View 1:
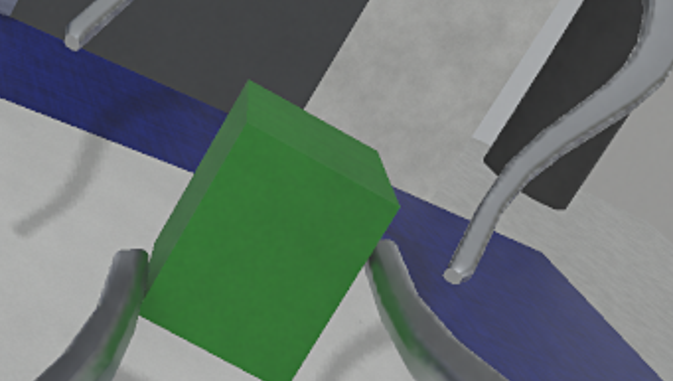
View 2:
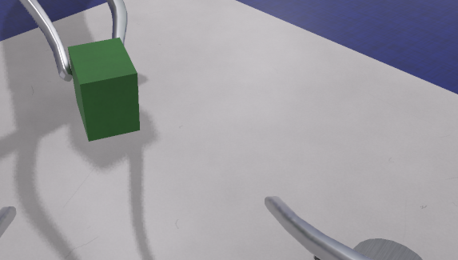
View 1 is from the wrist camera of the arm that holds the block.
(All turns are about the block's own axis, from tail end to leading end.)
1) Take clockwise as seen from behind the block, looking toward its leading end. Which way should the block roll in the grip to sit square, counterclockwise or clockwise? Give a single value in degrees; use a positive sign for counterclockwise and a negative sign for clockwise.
+32
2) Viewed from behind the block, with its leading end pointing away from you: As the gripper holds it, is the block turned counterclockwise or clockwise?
clockwise
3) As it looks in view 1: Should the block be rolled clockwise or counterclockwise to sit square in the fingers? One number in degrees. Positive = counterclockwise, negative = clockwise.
+32
